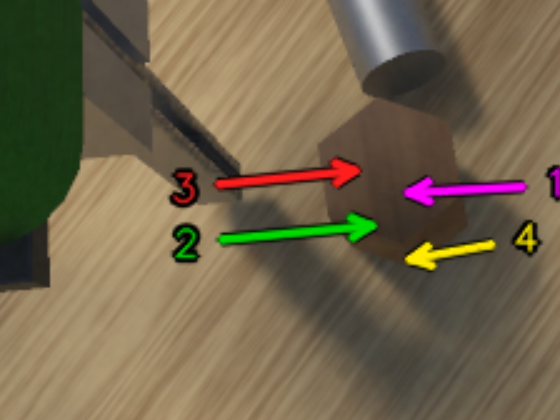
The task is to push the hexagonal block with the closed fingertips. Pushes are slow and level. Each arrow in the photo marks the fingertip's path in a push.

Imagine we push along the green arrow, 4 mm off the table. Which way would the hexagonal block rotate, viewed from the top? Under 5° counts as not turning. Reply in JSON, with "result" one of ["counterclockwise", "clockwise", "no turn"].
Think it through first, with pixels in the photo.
The push goes from [222, 239] to [371, 225].
In the photo, it goes mostly right.
The center of mass is at [397, 187]. Projected to the push's height, it's at [402, 199].
The push's line passes below the center of mass.
Pushing right, below the center of mass, turns it counterclockwise.
Answer: {"result": "counterclockwise"}
